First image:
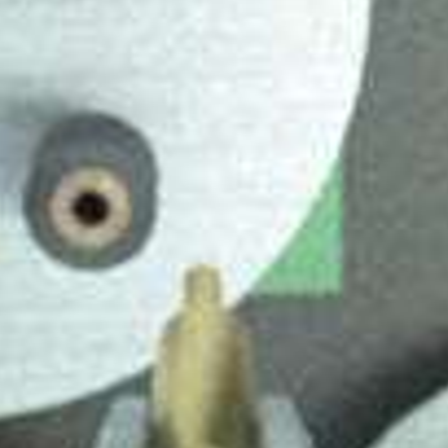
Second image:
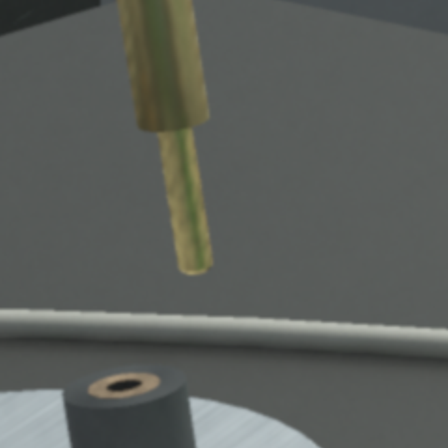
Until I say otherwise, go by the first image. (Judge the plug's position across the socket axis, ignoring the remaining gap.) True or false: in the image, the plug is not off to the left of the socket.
True
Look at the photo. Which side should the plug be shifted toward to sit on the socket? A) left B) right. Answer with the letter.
A
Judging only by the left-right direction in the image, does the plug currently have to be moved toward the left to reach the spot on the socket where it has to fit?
Yes
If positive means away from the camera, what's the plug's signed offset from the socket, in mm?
+3.8 mm
